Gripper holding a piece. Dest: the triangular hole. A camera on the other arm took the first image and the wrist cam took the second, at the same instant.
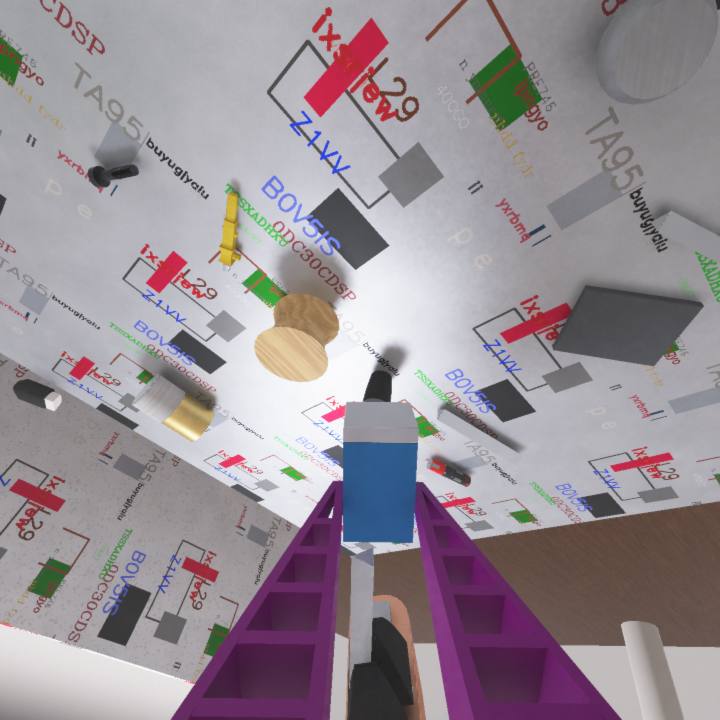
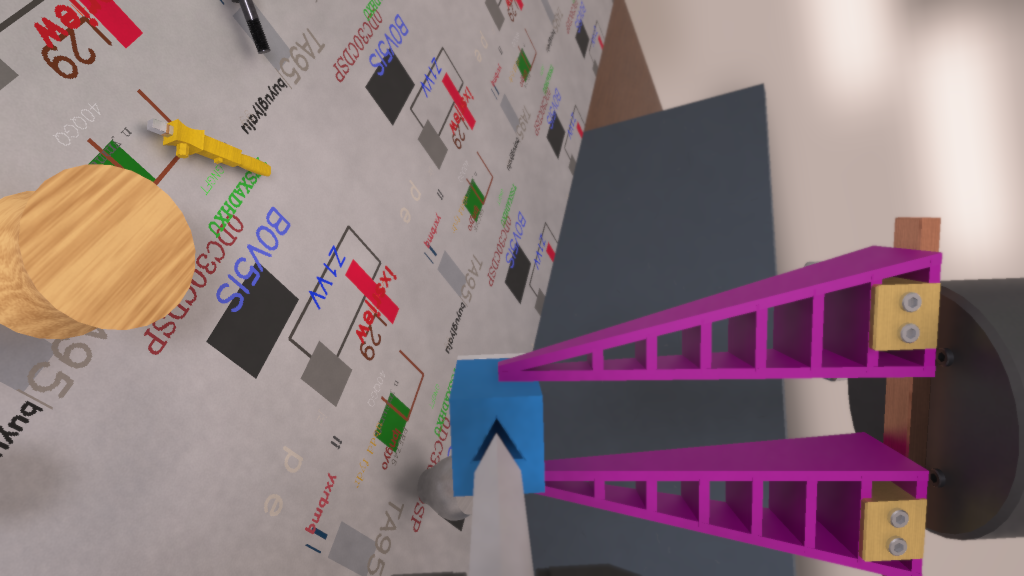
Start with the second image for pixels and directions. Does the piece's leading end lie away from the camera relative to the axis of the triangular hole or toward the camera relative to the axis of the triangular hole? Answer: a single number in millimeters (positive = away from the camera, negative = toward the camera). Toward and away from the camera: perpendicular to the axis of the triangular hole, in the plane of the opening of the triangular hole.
-4
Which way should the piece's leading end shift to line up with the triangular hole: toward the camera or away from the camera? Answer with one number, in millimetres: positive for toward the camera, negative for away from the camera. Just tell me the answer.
-4
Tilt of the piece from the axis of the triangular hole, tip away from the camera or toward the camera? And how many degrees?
0°
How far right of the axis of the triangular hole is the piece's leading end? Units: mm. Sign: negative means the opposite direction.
0
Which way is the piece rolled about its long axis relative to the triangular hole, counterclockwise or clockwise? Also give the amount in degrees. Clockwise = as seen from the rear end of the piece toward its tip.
0°
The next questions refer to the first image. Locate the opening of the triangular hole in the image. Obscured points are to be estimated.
(376, 521)
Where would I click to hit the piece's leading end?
(366, 555)
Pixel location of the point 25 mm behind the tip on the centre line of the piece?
(364, 605)
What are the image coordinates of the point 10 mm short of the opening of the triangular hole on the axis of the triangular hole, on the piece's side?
(376, 542)
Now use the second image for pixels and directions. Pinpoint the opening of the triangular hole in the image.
(497, 446)
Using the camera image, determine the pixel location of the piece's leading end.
(497, 458)
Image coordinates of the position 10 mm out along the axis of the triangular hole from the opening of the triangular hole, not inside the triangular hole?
(498, 462)
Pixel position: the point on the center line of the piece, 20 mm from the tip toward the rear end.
(498, 499)
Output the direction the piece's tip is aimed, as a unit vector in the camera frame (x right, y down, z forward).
[-0.04, -0.12, 0.99]
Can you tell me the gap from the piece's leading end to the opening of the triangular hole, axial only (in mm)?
17
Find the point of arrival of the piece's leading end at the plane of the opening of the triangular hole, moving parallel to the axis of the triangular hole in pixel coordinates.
(496, 431)
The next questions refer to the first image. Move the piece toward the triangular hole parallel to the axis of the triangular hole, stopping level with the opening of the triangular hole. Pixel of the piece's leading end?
(366, 520)
